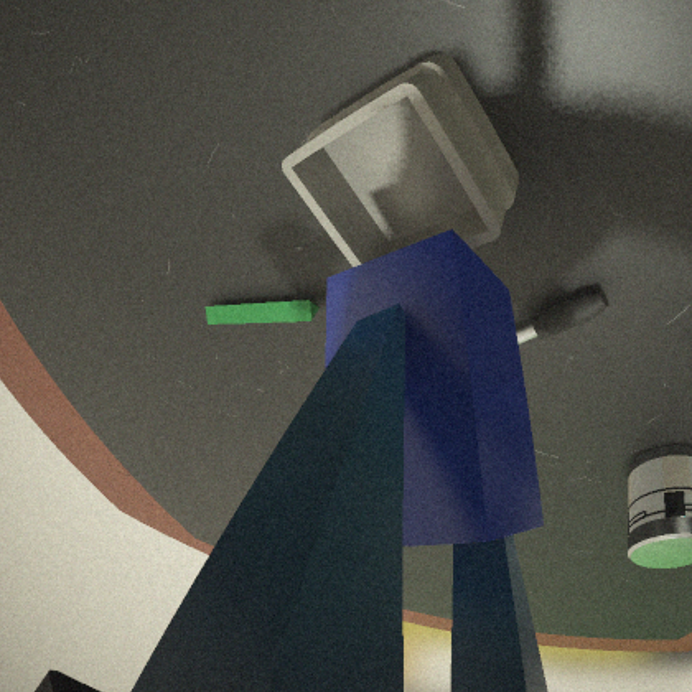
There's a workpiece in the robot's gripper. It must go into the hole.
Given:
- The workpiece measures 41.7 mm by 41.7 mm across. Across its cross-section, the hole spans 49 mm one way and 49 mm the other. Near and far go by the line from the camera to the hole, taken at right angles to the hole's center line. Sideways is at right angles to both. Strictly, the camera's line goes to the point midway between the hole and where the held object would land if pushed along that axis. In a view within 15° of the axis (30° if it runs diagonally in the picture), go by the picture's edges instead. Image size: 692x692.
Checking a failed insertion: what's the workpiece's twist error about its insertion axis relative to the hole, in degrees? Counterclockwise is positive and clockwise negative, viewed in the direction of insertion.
-5°
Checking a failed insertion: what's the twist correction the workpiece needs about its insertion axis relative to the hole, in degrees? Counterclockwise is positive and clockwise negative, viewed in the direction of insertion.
5°
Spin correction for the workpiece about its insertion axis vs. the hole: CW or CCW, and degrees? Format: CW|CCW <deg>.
CCW 5
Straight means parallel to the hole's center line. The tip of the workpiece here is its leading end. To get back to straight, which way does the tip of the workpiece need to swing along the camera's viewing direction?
Away from the camera
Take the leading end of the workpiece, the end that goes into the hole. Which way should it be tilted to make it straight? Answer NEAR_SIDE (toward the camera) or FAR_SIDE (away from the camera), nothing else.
FAR_SIDE
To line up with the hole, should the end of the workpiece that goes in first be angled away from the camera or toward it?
away
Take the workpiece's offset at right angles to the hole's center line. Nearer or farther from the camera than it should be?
farther
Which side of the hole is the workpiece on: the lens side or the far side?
the far side
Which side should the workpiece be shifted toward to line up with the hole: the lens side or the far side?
the lens side
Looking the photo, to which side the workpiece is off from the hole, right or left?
Right
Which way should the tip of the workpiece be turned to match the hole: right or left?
Right
